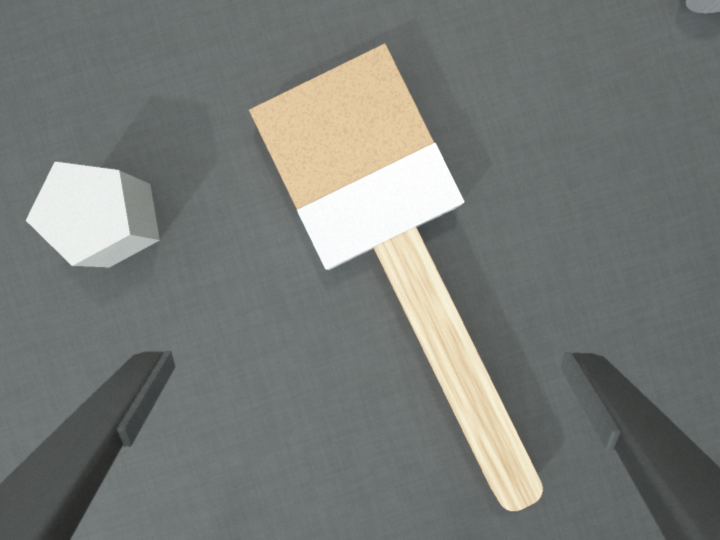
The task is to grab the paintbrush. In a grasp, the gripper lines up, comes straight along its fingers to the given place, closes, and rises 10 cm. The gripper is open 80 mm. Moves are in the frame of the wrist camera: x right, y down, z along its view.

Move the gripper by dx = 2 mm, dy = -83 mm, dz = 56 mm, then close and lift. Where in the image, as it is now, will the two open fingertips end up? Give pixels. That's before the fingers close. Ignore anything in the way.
(248, 73) and (490, 72)

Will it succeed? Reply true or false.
false
